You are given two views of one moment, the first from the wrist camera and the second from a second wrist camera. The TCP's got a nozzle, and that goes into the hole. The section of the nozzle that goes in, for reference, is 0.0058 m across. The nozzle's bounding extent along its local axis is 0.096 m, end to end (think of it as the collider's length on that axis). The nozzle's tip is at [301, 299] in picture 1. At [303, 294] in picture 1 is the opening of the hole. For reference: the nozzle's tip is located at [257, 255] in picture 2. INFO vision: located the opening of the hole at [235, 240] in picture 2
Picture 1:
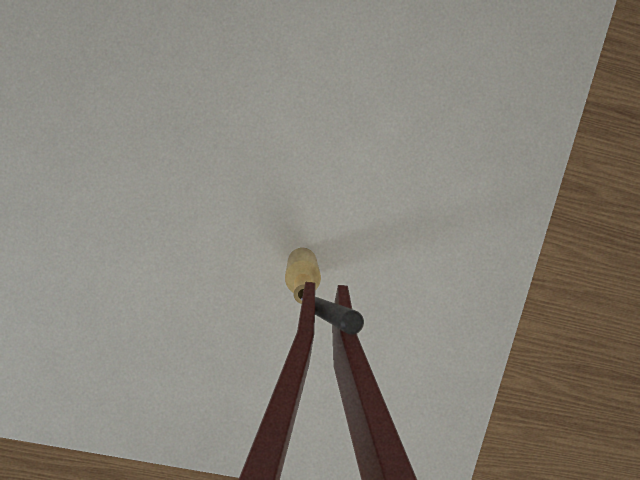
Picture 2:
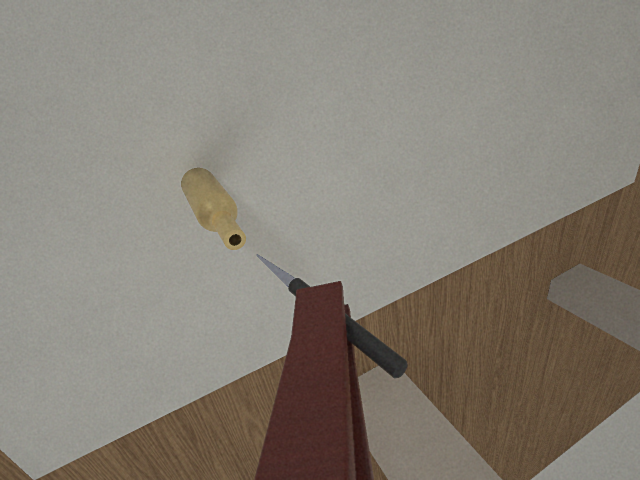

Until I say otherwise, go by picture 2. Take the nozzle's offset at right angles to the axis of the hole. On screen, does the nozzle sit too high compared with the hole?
Yes
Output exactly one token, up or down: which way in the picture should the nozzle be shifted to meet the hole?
down
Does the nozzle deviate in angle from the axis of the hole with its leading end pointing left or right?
Left
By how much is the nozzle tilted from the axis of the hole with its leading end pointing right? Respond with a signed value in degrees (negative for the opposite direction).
-14.2
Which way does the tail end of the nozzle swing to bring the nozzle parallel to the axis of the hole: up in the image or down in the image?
Up
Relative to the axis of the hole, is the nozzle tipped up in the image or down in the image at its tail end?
Down
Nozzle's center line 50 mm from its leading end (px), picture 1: [321, 308]
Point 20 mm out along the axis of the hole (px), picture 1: [303, 303]
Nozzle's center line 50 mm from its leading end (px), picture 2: [319, 304]
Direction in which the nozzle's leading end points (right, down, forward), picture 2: [-0.65, -0.41, 0.64]
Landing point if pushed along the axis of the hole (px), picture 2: [242, 233]
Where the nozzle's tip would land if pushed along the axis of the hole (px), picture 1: [301, 286]
